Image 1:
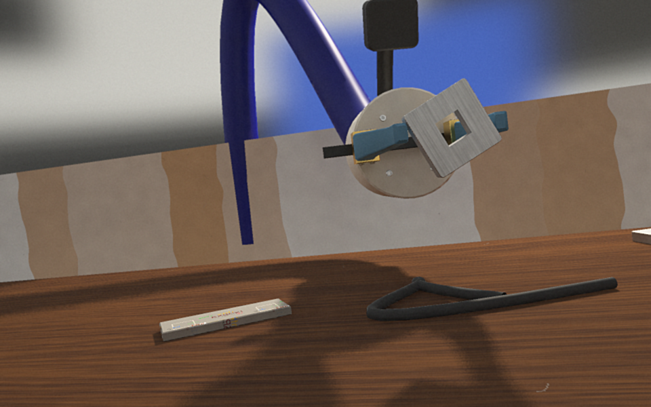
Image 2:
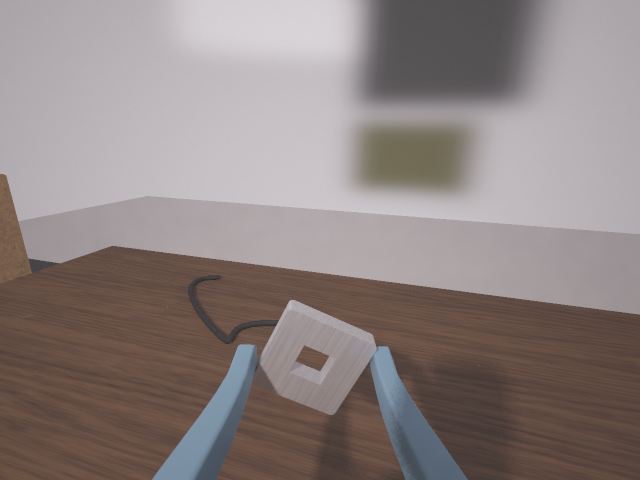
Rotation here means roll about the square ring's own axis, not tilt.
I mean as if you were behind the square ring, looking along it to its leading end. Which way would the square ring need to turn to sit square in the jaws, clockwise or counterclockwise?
counterclockwise
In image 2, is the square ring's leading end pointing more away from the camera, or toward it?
away
